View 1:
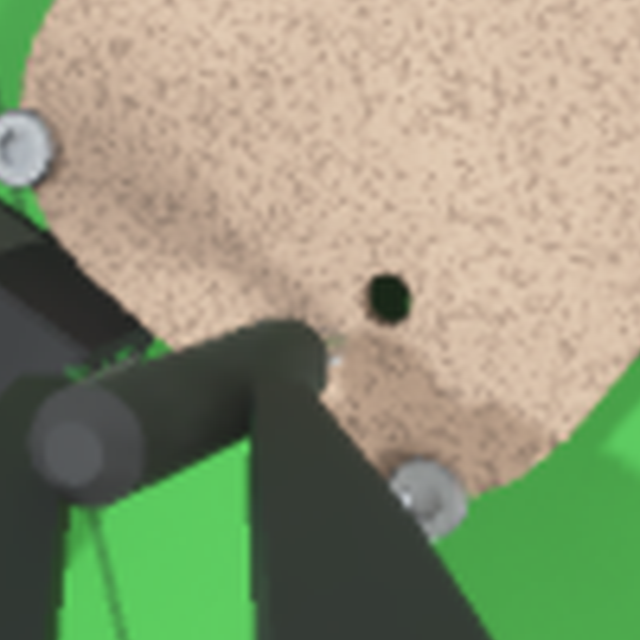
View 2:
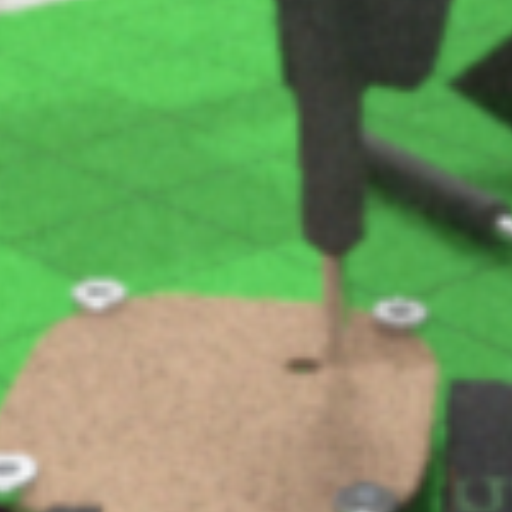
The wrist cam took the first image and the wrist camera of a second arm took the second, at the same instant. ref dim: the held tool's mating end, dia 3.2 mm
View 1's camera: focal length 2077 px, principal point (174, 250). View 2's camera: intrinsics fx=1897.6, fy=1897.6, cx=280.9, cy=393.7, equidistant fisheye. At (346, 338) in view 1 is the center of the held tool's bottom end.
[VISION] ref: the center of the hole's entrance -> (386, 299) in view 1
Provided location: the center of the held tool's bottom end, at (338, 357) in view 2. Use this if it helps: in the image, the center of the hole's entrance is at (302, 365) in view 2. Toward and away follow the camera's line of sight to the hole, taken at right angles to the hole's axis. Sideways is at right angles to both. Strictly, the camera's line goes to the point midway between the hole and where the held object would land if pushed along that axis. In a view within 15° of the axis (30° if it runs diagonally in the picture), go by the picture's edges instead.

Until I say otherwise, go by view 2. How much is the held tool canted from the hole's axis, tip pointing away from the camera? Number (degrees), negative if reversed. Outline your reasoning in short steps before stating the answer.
If it were straight, the held tool would be seen about 64° from end-on
It's seen about 63° from end-on
Its tail end leans 64 - 63 = 1° toward the camera, so its tip points away from the camera
Answer: 1
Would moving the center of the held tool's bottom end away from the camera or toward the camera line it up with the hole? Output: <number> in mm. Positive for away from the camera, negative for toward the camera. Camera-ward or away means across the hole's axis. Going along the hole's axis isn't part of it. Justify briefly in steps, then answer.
View 2: tip at (338, 357), hole at (302, 365)
View 1: tip at (346, 338), hole at (386, 299)
Let g be the gap along the axis, d the offset away from view 2's camera, and s the offset to the right in view 2
s ≈ 4.2 mm
In view 2 it looks 1.0 mm out along the axis: 0.89 g + 0.45 d = 1.0
In view 1 it looks 1.2 mm across the axis (down is positive): 0.88 d + 0.47 s = 1.2
Solving: g = 1.6 mm, d = -0.9 mm
Answer: 0.9
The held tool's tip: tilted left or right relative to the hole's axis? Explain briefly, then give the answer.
Tip at (338, 357)
30 mm back along its center line: (329, 118)
If it were straight, that would be at (344, 116)
The difference has a component of 14.7 px left
At about 9.0 px/mm, that's 14.7 / 9.0 = 1.6 mm
Its tail end leans asin(1.6 / 30) = 3° that way, so its tip points right
Answer: right
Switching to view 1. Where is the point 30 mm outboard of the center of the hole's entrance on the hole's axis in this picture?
(254, 371)
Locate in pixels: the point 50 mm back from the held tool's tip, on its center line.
(91, 445)
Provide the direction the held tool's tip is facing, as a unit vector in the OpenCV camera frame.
[0.38, -0.09, 0.92]
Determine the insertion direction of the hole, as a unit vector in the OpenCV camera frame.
[0.39, -0.14, 0.91]
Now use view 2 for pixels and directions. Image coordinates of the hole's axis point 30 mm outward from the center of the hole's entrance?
(306, 126)
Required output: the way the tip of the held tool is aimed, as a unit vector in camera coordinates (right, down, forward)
[0.05, 0.88, 0.47]
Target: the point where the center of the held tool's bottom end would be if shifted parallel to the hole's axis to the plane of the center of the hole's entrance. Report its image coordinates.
(338, 369)
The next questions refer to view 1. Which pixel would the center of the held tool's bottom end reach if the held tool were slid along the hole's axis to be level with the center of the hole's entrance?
(352, 335)
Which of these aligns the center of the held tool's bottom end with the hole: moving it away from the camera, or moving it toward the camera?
toward
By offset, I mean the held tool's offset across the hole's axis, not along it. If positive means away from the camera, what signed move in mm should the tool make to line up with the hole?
-4.1 mm
